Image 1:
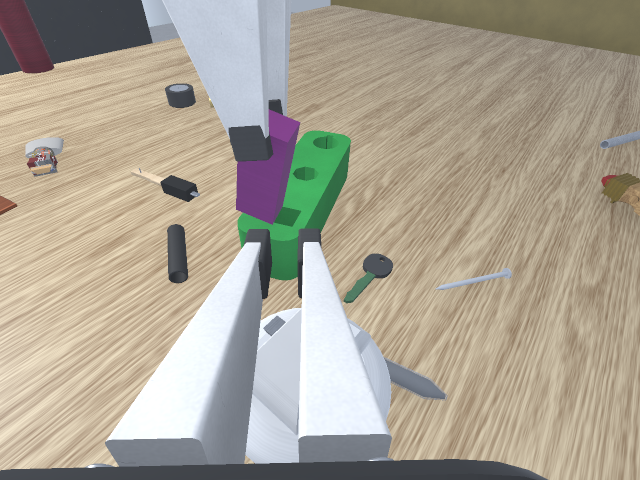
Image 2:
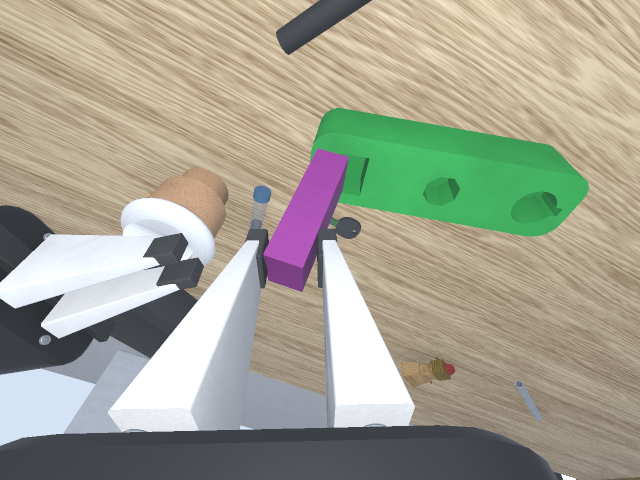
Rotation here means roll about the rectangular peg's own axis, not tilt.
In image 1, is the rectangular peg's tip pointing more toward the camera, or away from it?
Away

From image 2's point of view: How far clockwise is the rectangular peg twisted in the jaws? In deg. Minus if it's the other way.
3

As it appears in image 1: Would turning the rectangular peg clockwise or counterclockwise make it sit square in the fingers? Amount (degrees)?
3° counterclockwise
